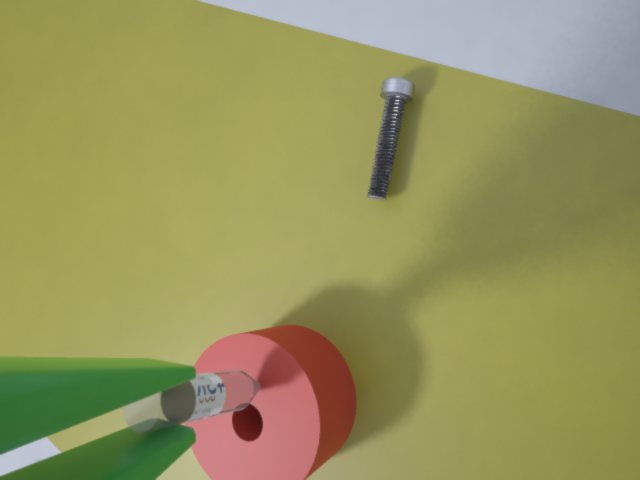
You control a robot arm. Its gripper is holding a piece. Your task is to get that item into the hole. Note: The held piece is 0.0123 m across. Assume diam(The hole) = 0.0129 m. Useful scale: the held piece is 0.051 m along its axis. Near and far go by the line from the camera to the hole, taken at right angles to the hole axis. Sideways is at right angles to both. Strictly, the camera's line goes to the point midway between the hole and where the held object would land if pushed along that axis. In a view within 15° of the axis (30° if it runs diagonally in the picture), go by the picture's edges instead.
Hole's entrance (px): (247, 422)
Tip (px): (256, 386)
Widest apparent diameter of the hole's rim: 39 px
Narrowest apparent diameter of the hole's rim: 30 px
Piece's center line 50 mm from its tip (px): (143, 405)
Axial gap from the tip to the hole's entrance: 0.03 cm
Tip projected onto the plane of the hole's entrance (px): (257, 386)
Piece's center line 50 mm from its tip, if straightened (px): (142, 431)

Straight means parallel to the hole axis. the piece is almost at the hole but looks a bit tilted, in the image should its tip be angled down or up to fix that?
its tip should be angled up.

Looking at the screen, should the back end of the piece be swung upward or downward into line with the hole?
downward

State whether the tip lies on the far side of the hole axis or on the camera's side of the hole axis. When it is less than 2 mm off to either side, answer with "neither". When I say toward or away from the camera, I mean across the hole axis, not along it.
Camera's side

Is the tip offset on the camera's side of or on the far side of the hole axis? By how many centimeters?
Camera's side, 0.90 cm
